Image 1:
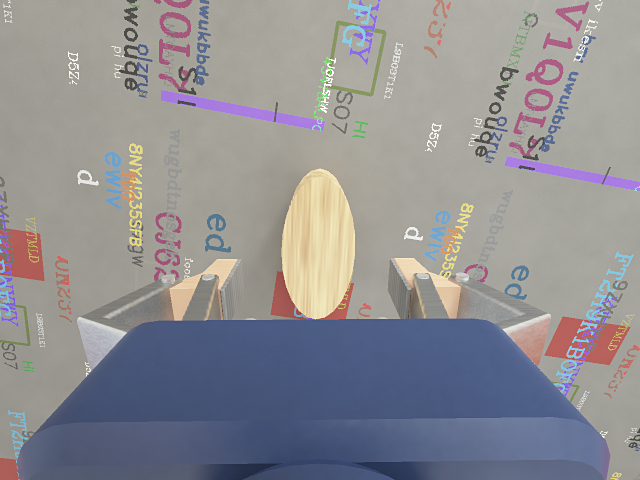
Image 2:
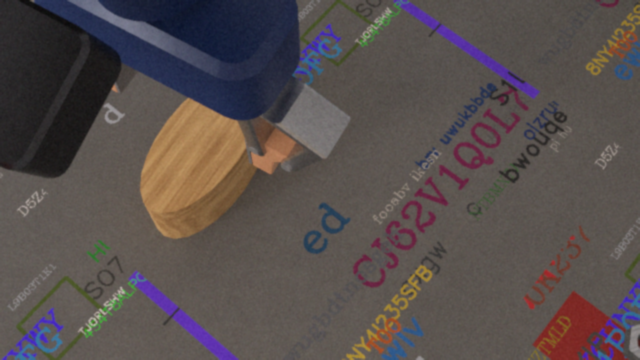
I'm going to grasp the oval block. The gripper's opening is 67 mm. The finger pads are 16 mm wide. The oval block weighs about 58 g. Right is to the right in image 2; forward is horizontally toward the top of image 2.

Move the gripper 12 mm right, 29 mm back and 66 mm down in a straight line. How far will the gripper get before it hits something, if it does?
About 36 mm
